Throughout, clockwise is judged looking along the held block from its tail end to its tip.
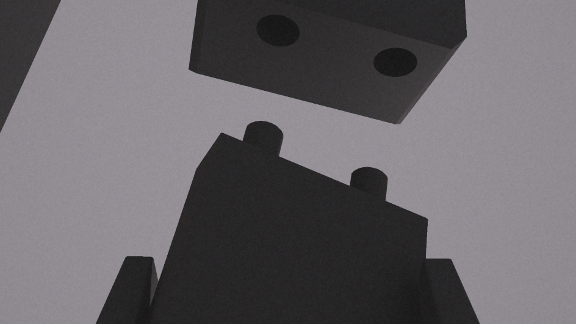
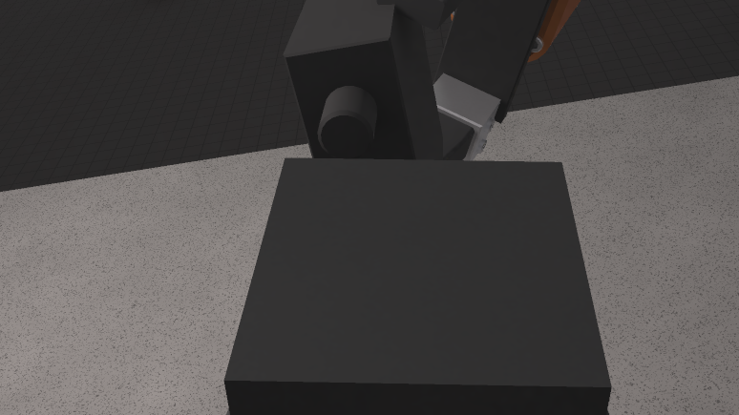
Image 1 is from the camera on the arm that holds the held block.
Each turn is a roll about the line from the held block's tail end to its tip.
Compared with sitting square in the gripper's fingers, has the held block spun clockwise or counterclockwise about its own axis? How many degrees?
clockwise, 25°
